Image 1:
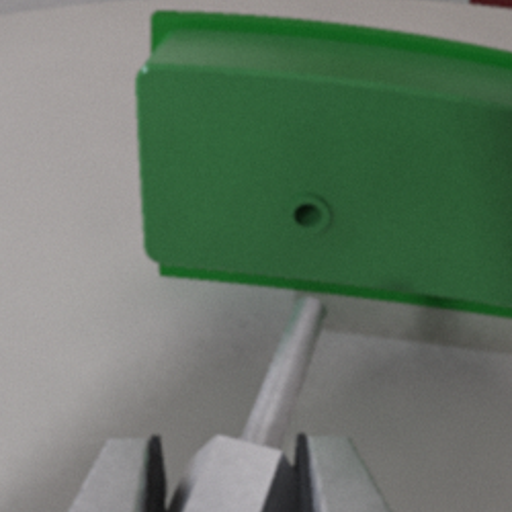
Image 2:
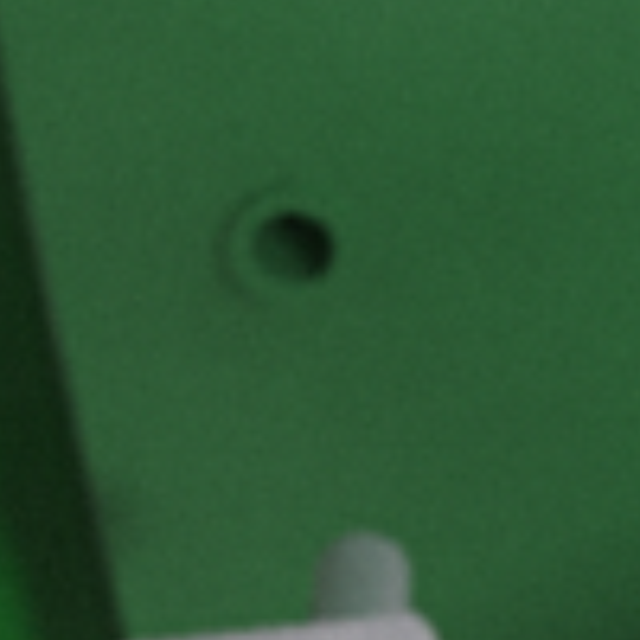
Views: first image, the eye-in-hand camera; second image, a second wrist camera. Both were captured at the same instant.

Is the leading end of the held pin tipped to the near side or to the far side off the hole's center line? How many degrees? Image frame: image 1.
0°

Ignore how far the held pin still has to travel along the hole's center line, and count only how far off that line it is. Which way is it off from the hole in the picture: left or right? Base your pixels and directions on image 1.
Right

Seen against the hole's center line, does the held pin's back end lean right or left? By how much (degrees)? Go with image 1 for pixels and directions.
Left, 11°

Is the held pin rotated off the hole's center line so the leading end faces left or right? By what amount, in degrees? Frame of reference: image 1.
Right, 11°

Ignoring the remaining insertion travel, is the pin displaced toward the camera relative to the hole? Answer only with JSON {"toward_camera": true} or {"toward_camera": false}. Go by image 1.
{"toward_camera": true}

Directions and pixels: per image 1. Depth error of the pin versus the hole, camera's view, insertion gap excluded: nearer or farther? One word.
nearer

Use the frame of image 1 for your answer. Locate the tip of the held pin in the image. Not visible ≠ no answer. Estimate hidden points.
(311,307)

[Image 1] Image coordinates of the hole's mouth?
(307,215)

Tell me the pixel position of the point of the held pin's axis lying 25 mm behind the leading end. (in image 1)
(251,468)

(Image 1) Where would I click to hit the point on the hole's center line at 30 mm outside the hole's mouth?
(296,346)

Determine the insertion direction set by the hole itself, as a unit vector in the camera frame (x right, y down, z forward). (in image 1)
[0.12, -0.73, 0.68]

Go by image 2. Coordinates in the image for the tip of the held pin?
(362,571)

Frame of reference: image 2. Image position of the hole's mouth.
(292,249)

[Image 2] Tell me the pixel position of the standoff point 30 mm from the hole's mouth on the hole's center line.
(267,599)

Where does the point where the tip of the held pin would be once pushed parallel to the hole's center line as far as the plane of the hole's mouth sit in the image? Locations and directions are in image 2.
(366,264)

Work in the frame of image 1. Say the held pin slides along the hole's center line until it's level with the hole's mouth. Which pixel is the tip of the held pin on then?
(318,196)

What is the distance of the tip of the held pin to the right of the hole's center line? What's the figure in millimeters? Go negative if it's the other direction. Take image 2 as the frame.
3.9
